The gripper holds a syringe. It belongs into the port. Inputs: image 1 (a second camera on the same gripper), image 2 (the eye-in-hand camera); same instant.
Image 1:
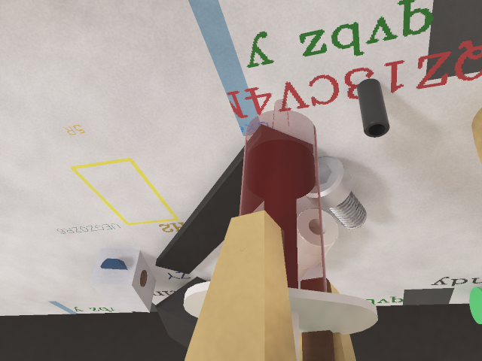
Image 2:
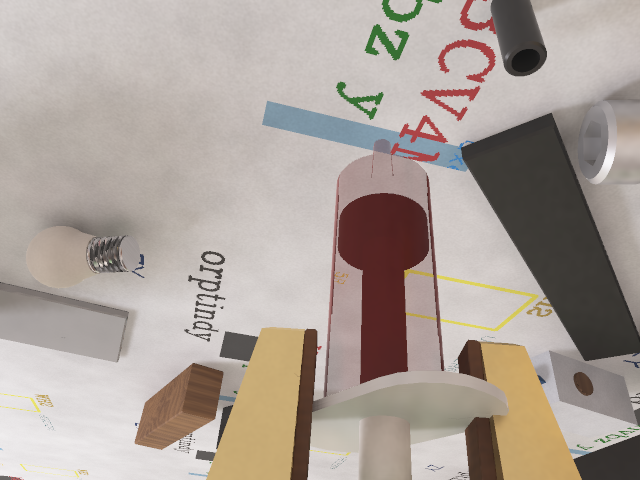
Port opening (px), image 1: (376, 129)
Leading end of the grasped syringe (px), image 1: (280, 103)
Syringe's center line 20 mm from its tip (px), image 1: (280, 161)
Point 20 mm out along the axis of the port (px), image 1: (387, 185)
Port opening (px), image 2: (525, 60)
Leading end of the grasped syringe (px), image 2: (382, 145)
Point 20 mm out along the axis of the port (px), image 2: (547, 138)
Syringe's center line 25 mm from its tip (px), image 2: (382, 242)
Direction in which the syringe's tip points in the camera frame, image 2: [0.07, -0.80, 0.59]
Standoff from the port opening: 2 mm
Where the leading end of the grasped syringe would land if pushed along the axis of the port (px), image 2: (382, 138)
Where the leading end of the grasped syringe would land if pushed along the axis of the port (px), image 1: (280, 99)
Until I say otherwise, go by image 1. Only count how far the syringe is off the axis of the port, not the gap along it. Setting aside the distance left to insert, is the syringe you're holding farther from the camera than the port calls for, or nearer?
Nearer
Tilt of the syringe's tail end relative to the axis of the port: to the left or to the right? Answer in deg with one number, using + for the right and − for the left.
0.0
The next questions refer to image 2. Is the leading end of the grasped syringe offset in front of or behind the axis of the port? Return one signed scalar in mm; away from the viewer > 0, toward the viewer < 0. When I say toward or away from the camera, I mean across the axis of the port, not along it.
+12
